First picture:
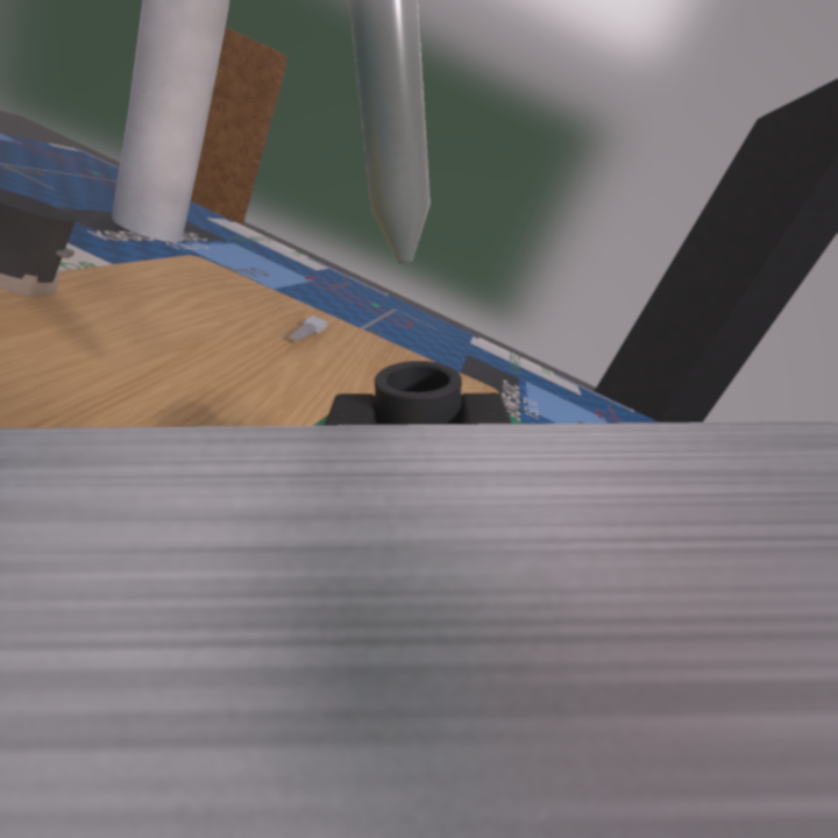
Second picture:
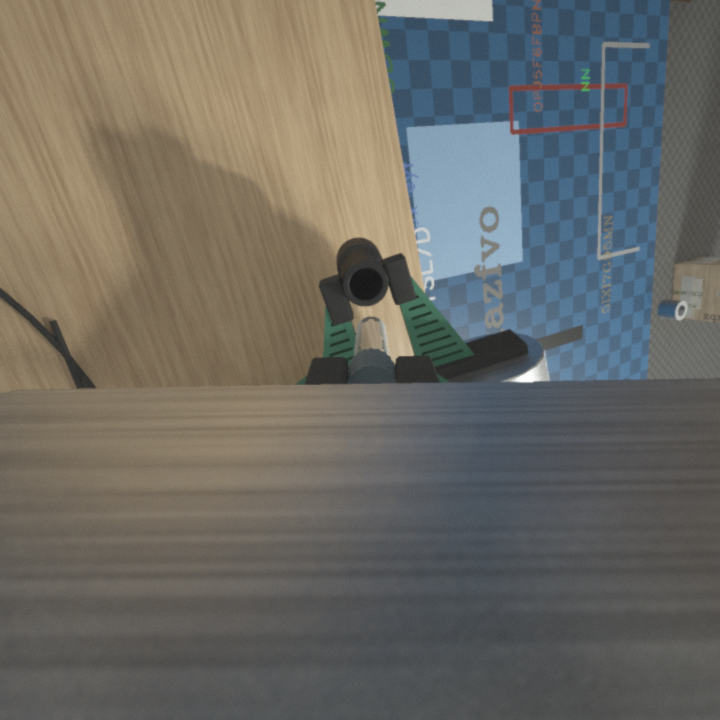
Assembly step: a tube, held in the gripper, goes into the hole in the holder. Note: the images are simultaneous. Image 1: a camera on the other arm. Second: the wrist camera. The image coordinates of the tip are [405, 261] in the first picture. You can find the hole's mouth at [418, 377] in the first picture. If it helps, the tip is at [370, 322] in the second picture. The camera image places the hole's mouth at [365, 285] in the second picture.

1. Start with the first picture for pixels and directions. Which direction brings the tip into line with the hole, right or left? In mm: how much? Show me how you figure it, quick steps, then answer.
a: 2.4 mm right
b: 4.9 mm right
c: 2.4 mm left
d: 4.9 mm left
Tip at [405, 261], hole at [418, 377]
Gap along the axis ≈ 26.6 mm
Pushed straight in, it lands at [407, 388]
Its miss has a component of 10.7 px left
Scale that way ≈ 4.55 px/mm
Offset = 10.7 / 4.55 = 2.4 mm
=> a
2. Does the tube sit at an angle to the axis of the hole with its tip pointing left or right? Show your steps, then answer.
Tip at [405, 261]
30 mm back along its center line: [389, 71]
If it were straight, that would be at [401, 68]
The difference has a component of 12.3 px left
At about 6.2 px/mm, that's 12.3 / 6.2 = 2.0 mm
Its rear end leans asin(2.0 / 30) = 4° that way, so its tip points right
=> Right
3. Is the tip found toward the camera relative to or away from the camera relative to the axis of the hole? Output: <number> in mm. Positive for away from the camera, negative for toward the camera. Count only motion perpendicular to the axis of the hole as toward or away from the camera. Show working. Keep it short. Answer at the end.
The first picture: tip at [405, 261], hole at [418, 377]
The second picture: tip at [370, 322], hole at [365, 285]
Let g be the gap along the axis, d the offset away from the first picture's camera, and s the offset to the right in the first picture
s ≈ -2.3 mm
In the first picture it looks 21.7 mm out along the axis: 0.91 g + 0.42 d = 21.7
In the second picture it looks 13.9 mm out along the axis: 0.31 g - 0.95 d - 0.04 s = 13.9
Solving: g = 26.6 mm, d = -5.9 mm
=> -5.9
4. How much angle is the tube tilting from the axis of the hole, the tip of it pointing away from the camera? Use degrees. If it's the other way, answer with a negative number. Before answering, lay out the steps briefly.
Tip at [405, 261]
30 mm back along its center line: [389, 71]
If it were straight, that would be at [401, 68]
The difference has a component of 1.8 px away from the camera
At about 0.62 px/mm, that's 1.8 / 0.62 = 2.9 mm
Its rear end leans asin(2.9 / 30) = 6° that way, so its tip points toward the camera
=> -6
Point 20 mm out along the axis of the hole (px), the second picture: [370, 300]
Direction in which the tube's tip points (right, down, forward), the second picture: [0.01, -0.40, 0.92]
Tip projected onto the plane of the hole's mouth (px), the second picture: [364, 299]
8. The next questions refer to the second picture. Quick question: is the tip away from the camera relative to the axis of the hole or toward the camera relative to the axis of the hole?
Away
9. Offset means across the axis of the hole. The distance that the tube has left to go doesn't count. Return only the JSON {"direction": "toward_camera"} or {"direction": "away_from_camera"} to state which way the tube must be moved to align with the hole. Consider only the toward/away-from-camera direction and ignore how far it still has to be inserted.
{"direction": "toward_camera"}
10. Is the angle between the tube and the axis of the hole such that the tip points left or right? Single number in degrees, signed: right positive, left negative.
4
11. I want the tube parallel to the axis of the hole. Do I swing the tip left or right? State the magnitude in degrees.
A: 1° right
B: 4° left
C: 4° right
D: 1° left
B
